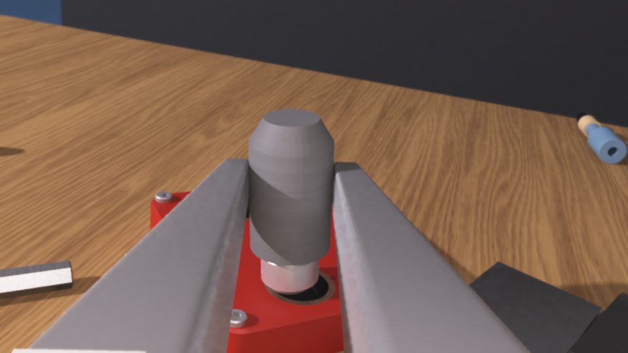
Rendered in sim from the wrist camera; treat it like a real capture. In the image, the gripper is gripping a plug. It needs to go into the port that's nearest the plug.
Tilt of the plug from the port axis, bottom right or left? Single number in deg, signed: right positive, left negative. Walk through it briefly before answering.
Bottom at (289, 283)
50 mm back along its center line: (291, 133)
If it were straight, that would be at (307, 134)
The difference has a component of 15.8 px left
At about 3.53 px/mm, that's 15.8 / 3.53 = 4.5 mm
Its top leans asin(4.5 / 50) = 5° that way, so its bottom points right
Answer: 5
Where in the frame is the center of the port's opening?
(299, 284)
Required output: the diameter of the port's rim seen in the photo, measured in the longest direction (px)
58
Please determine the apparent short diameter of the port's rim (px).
32
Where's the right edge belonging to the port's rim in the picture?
(328, 287)
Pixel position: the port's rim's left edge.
(271, 280)
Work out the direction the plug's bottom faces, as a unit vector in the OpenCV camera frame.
[-0.03, 0.92, 0.40]
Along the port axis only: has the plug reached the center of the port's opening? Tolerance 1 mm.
yes
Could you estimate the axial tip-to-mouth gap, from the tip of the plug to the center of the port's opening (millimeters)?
0.7
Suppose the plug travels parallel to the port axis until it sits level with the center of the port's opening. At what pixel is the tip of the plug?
(289, 284)
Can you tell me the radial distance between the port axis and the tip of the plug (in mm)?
3.4
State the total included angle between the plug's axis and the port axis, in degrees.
5
